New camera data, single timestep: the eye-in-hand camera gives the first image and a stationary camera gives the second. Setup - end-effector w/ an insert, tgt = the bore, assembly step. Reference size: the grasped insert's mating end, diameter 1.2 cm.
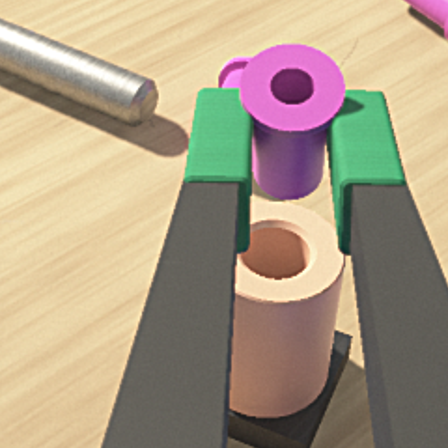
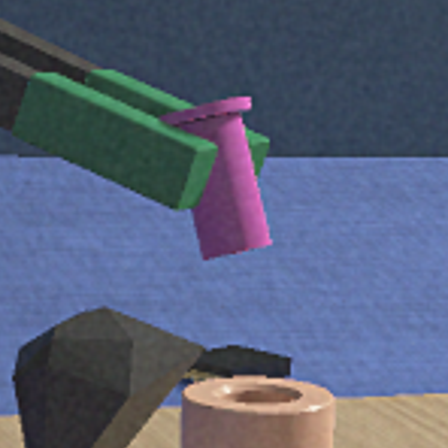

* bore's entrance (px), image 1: (275, 248)
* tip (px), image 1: (288, 168)
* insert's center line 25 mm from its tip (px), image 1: (292, 86)
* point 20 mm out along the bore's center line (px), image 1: (285, 167)
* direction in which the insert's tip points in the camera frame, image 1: [0.01, 0.62, 0.79]
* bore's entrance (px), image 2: (257, 393)
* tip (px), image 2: (236, 252)
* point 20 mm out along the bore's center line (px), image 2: (260, 275)
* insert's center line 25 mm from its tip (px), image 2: (202, 108)
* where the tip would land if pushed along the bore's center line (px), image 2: (233, 390)
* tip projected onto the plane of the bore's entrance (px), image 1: (277, 266)

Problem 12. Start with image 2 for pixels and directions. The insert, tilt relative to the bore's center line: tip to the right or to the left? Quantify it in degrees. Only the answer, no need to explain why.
right, 15°

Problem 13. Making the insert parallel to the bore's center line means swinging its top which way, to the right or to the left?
right

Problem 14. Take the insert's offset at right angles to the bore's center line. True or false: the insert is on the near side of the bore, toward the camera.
False

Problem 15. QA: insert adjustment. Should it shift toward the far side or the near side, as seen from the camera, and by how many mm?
Near side, 2 mm

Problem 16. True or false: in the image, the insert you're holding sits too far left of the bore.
True

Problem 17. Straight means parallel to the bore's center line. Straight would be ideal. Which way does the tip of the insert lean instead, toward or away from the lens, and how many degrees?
Toward the lens, 11°

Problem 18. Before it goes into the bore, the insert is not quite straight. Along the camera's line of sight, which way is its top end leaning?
Away from the camera

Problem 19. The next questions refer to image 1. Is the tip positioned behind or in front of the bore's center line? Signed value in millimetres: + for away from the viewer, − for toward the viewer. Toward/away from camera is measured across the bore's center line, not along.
-4

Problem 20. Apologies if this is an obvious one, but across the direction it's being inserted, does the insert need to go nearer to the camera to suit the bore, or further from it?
further
